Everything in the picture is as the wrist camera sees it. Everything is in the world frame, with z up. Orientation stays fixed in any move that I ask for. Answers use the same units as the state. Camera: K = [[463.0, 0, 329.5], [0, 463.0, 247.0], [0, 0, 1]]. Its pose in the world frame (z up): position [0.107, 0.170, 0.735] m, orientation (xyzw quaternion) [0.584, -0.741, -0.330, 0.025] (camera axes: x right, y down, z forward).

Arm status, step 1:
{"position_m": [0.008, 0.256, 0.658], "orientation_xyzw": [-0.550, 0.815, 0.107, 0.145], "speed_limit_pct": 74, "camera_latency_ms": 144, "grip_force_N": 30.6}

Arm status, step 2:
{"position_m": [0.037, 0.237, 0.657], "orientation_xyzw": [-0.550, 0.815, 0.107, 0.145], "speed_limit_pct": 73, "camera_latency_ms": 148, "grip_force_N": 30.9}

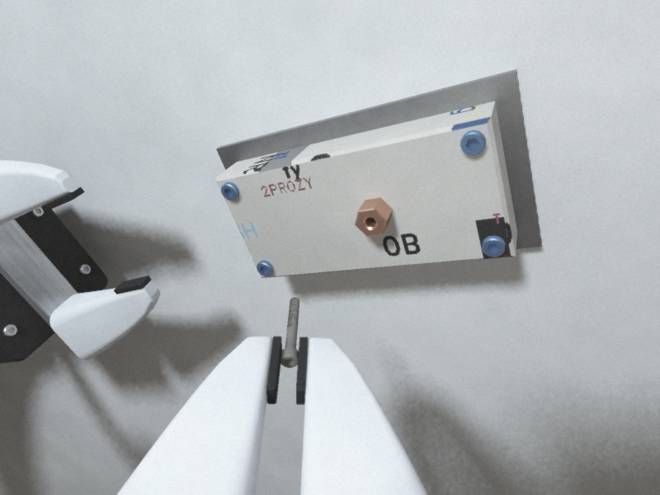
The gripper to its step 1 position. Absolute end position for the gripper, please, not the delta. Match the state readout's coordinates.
[0.008, 0.256, 0.658]
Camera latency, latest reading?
148 ms
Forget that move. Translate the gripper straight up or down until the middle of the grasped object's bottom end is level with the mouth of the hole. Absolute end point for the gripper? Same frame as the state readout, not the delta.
[0.037, 0.237, 0.630]
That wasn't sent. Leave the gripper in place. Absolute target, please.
[0.037, 0.237, 0.657]
